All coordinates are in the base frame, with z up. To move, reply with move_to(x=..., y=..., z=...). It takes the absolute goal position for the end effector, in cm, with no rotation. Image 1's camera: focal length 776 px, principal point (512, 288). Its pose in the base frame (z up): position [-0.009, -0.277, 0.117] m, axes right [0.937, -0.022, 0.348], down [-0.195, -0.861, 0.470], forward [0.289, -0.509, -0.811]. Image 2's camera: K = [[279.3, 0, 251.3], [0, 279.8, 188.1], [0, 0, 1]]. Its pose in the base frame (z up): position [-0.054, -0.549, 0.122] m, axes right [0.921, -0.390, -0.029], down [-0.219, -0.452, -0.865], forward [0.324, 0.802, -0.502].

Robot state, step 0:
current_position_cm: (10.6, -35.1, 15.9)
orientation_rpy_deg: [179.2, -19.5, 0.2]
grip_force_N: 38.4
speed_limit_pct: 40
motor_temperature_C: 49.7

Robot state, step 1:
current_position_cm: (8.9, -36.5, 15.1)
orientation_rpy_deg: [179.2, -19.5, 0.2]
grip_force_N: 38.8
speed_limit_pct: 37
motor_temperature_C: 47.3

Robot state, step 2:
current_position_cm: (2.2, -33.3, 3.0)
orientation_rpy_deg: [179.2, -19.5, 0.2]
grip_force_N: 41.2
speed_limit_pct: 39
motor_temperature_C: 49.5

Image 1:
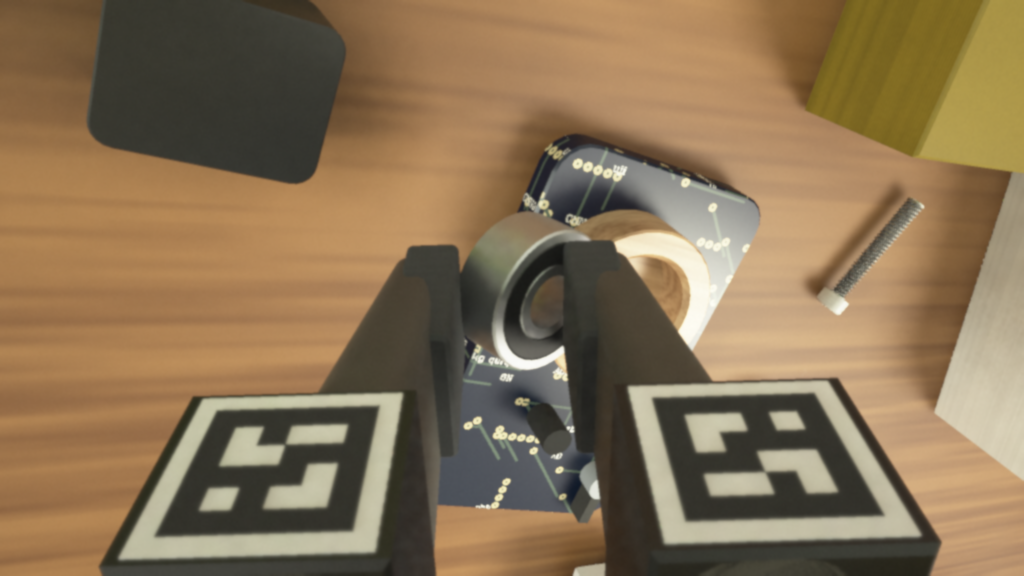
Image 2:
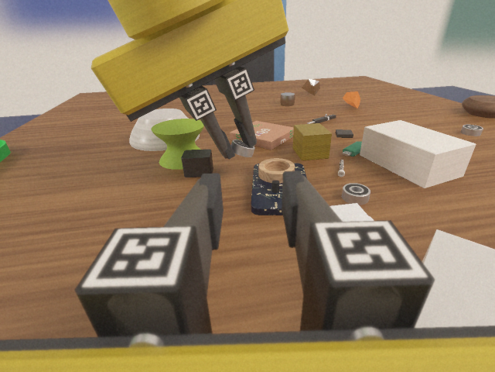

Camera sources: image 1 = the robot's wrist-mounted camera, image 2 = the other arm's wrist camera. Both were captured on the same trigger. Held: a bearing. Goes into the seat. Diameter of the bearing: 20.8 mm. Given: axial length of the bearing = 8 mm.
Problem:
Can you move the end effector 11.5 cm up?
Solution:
move_to(x=2.2, y=-33.3, z=14.5)

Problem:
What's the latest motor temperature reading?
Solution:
49.5 C

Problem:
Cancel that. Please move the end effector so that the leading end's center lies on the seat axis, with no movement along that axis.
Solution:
move_to(x=4.8, y=-35.1, z=3.0)
